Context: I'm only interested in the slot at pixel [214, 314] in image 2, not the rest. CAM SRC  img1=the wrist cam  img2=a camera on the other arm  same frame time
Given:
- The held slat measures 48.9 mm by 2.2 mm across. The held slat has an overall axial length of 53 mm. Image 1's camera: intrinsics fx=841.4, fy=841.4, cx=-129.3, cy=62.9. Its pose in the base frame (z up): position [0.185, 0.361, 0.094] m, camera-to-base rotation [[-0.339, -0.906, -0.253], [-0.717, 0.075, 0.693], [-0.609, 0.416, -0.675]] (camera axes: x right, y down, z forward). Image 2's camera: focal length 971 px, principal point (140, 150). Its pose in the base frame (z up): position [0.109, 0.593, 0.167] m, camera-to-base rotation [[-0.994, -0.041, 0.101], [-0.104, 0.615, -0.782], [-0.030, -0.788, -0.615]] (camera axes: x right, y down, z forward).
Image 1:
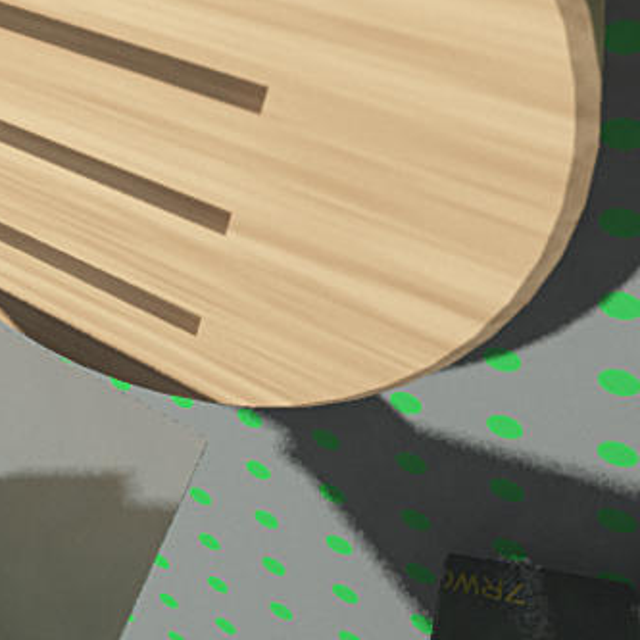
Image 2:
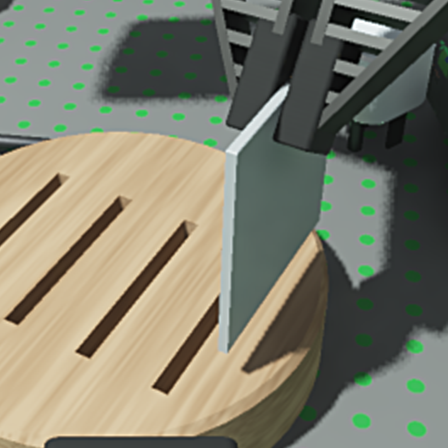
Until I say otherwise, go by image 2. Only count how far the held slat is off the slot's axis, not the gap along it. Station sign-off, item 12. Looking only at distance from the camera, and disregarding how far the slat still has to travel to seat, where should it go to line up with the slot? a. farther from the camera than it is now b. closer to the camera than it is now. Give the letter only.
b
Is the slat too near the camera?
No
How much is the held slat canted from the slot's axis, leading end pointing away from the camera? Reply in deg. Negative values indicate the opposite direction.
-1
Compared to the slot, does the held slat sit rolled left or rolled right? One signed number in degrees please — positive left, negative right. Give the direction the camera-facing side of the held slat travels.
0
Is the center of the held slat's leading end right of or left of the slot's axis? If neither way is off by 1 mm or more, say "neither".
Right
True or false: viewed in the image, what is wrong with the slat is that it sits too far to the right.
True
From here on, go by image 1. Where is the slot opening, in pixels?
(42, 251)
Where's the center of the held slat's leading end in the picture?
(50, 357)
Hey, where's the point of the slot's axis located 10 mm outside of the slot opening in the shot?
(12, 288)
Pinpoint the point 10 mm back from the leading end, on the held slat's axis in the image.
(19, 402)
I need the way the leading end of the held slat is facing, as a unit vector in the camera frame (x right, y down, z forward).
[0.60, -0.42, 0.68]
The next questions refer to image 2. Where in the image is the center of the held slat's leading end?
(272, 281)
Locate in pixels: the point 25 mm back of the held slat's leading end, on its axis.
(279, 197)
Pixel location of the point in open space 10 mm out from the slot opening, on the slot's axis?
(215, 284)
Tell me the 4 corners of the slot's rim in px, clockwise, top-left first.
(254, 245), (269, 251), (167, 395), (150, 387)
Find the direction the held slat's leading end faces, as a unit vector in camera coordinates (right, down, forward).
[0.02, 0.80, 0.61]
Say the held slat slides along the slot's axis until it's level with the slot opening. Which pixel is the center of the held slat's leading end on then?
(270, 310)
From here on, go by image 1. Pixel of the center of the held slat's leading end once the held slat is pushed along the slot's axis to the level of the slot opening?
(77, 319)
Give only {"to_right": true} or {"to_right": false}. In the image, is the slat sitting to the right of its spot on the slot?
{"to_right": true}
